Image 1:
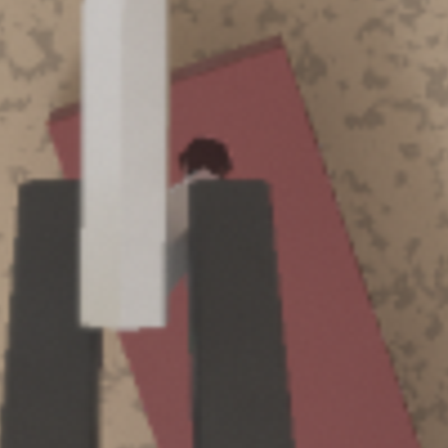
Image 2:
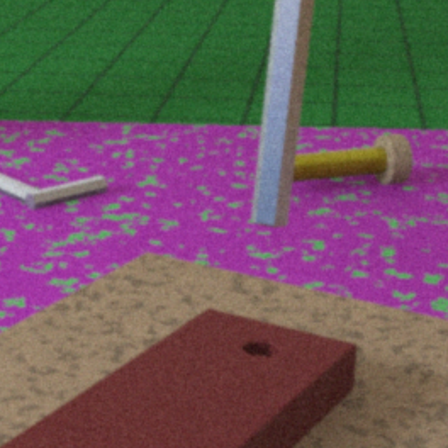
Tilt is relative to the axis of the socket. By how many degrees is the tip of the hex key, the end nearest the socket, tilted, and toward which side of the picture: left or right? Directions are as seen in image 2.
4° to the left
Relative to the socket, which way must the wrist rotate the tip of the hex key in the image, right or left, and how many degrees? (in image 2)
Right, 4 degrees
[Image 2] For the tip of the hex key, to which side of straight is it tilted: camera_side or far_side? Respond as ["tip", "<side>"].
["tip", "camera_side"]
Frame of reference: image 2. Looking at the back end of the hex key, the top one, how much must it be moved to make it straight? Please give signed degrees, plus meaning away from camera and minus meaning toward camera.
-10°
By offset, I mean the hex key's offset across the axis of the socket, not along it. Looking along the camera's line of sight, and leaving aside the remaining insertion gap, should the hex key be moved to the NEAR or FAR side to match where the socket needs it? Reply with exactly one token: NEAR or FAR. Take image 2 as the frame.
NEAR
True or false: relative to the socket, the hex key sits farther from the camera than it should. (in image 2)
True
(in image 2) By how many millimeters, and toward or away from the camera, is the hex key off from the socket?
0.9 mm away from the camera.
